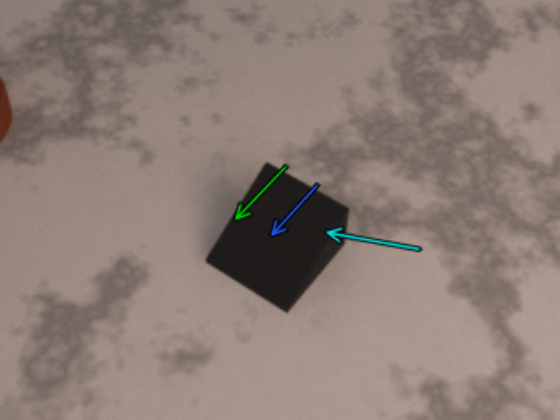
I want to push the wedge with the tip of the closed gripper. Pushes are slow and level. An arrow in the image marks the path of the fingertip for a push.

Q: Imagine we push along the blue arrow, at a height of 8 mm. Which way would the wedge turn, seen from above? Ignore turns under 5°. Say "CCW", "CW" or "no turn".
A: CCW
